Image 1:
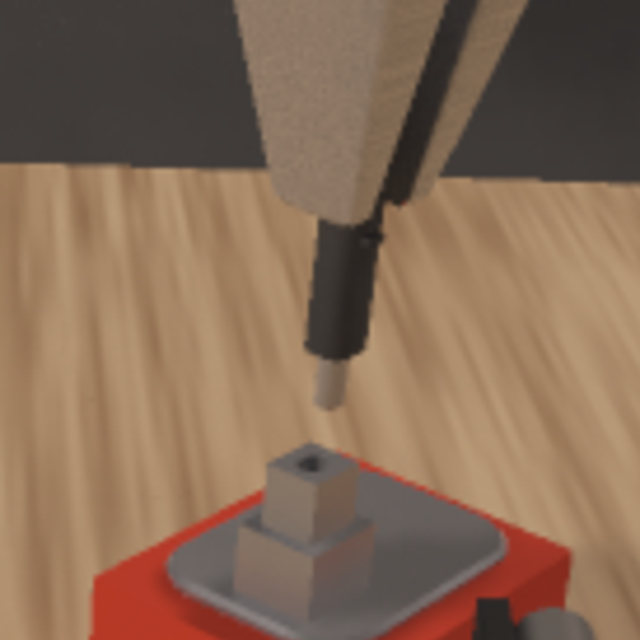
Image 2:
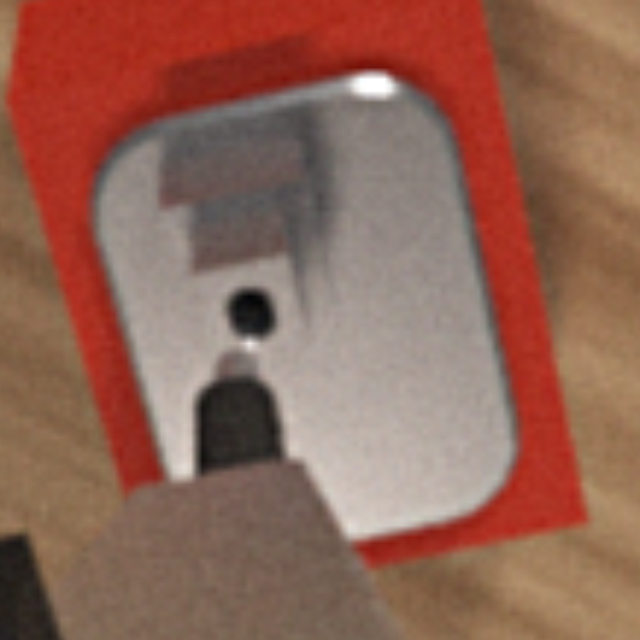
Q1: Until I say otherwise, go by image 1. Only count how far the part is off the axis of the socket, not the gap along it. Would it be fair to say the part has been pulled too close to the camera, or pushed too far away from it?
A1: pulled

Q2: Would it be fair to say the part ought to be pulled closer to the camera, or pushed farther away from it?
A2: pushed

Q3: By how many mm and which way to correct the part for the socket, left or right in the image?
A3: 1.1 mm left
